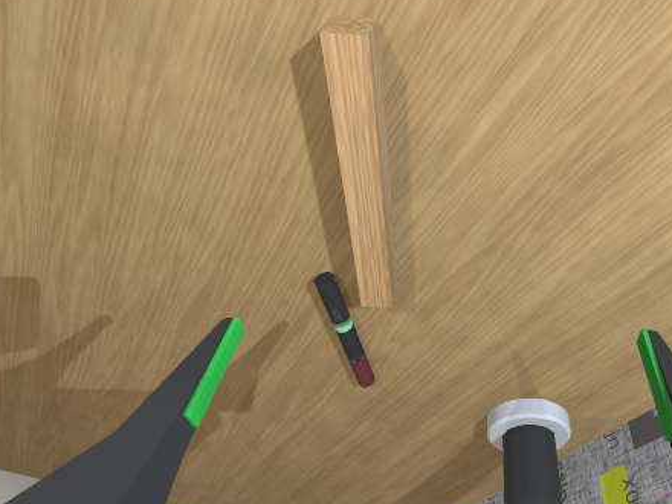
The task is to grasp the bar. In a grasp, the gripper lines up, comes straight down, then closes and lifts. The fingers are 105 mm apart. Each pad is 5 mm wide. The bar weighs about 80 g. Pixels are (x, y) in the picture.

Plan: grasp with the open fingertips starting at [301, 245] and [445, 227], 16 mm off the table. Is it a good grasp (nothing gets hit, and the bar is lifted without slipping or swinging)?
Yes.
